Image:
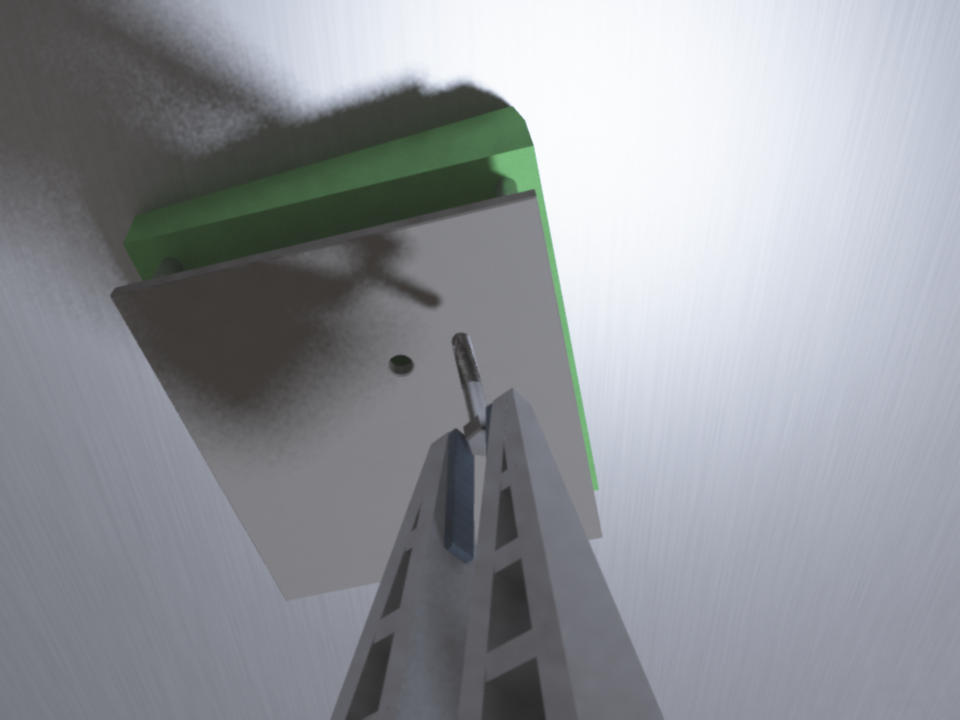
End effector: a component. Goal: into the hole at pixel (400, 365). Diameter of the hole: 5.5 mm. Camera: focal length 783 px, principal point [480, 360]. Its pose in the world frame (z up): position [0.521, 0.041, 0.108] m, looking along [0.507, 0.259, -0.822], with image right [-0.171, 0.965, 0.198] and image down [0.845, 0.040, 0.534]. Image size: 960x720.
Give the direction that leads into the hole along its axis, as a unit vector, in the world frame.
[-0.05, 0.13, -0.99]
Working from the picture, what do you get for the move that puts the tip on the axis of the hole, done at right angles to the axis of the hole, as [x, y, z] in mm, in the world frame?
[15.9, -10.4, -2.2]
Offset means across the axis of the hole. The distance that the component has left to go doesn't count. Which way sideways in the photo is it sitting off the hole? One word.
right
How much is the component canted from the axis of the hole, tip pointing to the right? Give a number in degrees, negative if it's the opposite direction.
-5
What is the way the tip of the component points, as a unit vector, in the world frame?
[-0.03, 0.05, -1.00]
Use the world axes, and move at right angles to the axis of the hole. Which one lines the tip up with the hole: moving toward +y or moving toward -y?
-y
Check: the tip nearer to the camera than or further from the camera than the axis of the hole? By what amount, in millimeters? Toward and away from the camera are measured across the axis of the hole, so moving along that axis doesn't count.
nearer, 14 mm
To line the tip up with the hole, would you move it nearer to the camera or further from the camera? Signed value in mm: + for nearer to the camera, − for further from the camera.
-14
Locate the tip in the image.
[460, 339]
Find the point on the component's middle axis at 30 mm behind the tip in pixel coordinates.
[483, 432]
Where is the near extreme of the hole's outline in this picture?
[400, 355]
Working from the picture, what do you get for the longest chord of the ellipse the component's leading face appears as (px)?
20 px
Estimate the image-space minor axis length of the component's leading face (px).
16 px
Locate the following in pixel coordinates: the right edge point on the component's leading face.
[470, 339]
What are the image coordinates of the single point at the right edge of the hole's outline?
[412, 365]
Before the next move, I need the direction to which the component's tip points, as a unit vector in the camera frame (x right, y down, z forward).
[-0.15, -0.55, 0.82]
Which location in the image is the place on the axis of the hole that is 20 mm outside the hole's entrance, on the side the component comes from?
[398, 422]
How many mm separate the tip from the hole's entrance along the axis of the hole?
11 mm
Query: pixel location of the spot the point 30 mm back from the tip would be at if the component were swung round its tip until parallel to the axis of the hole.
[468, 435]
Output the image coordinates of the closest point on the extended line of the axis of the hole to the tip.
[399, 396]
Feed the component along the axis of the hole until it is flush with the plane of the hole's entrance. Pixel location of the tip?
[458, 311]
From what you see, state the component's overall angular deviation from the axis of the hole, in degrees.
5°
